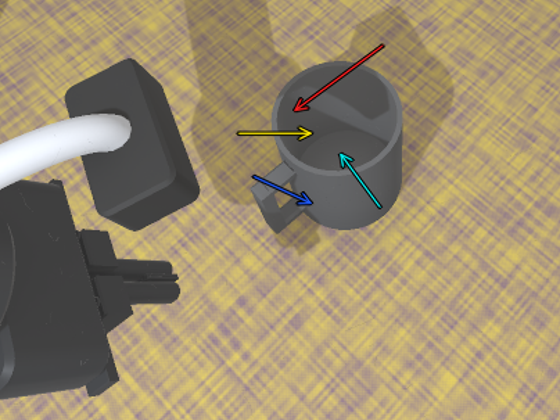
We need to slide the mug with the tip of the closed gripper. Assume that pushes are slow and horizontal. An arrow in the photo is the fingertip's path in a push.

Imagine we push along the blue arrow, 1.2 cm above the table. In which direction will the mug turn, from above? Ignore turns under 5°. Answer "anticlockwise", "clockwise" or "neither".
anticlockwise
